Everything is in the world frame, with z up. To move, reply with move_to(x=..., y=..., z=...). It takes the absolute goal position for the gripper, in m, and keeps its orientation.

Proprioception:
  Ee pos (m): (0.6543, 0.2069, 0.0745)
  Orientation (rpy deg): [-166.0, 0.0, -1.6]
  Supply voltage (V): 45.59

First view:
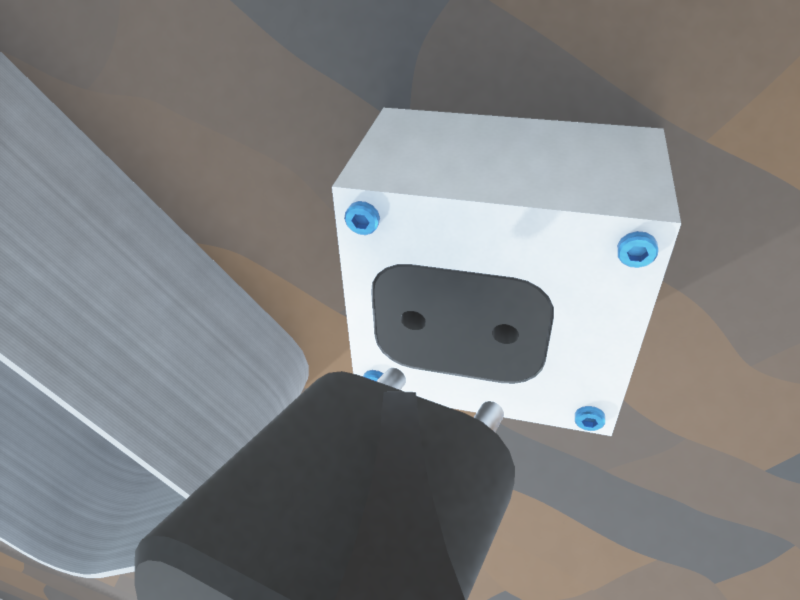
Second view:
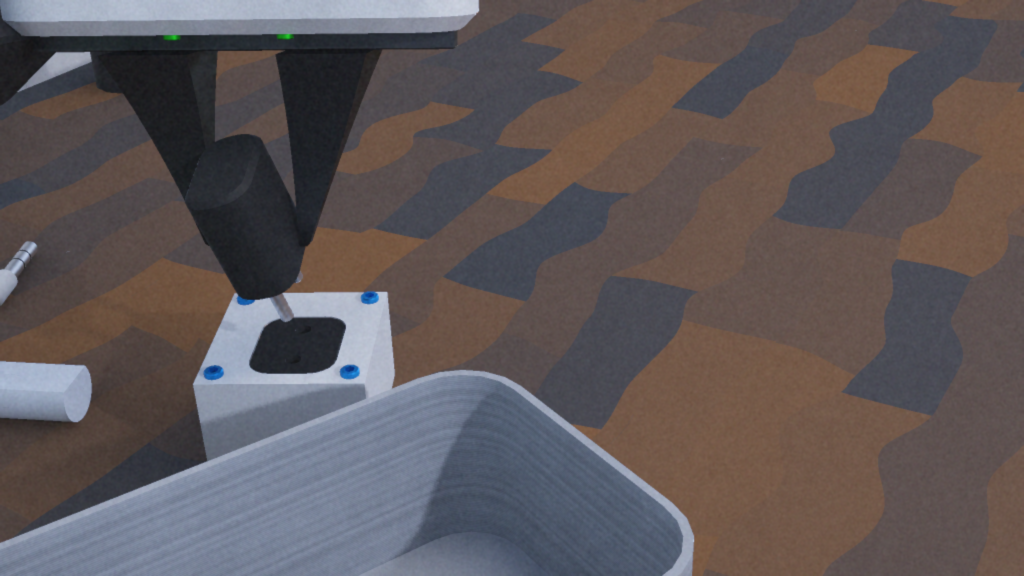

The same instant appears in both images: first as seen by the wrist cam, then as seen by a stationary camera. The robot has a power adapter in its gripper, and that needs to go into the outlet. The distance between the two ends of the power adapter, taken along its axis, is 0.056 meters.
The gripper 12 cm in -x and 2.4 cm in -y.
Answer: move_to(x=0.5343, y=0.1829, z=0.0745)
